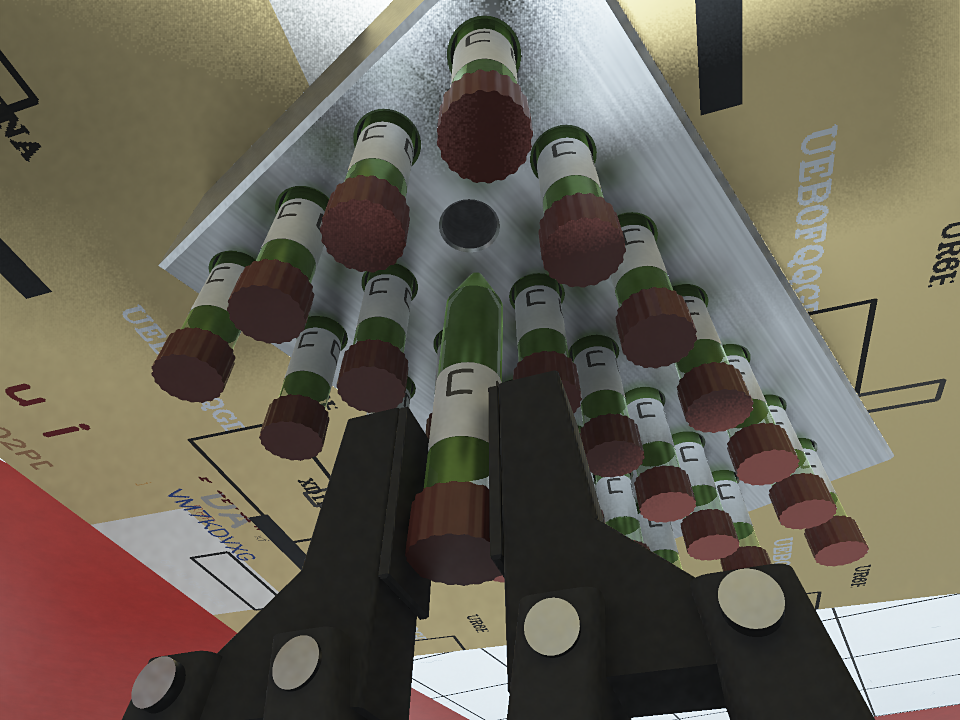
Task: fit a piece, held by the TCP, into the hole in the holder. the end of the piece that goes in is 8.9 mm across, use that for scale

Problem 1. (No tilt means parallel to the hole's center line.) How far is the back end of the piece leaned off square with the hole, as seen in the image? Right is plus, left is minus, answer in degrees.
-2°

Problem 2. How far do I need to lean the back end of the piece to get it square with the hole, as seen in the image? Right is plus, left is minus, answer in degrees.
2°

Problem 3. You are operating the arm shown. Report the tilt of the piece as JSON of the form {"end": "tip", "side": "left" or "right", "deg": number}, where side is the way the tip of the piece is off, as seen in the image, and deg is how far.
{"end": "tip", "side": "right", "deg": 2}

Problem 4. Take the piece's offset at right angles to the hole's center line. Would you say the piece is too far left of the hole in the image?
No

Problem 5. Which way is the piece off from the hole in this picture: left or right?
right

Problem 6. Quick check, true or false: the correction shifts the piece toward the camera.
True
